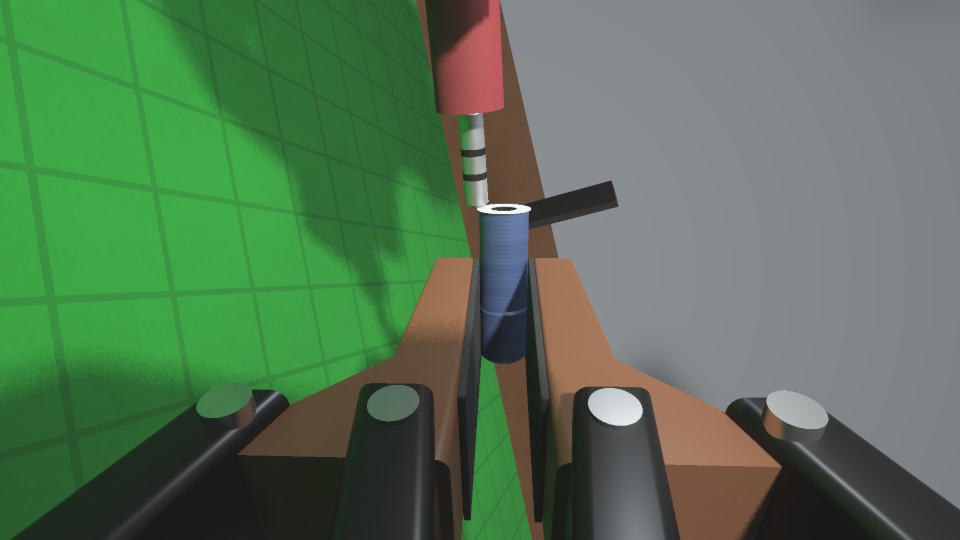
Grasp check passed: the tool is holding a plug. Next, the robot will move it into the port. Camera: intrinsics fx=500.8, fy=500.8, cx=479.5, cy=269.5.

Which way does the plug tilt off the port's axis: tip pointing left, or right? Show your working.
Tip at (476, 205)
20 mm back along its center line: (466, 62)
If it were straight, that would be at (475, 62)
The difference has a component of 7.8 px left
At about 7.34 px/mm, that's 7.8 / 7.34 = 1.1 mm
Its rear end leans asin(1.1 / 20) = 3° that way, so its tip points right
=> Right
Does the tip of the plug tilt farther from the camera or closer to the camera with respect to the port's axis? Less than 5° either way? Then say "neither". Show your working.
If it were straight, the plug would be seen about 80° from end-on
It's seen about 72° from end-on
Its rear end leans 80 - 72 = 8° closer to the camera, so its tip points farther from the camera
=> Farther
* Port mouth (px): (503, 208)
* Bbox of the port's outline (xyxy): [490, 206, 516, 211]
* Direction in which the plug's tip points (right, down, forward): [0.07, 0.90, 0.43]
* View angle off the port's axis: 79°
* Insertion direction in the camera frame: [0.01, 0.95, 0.30]
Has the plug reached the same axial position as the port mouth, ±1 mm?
Yes
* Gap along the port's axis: 0.3 mm
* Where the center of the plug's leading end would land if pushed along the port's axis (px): (476, 207)
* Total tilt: 9°
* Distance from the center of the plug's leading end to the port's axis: 4.2 mm
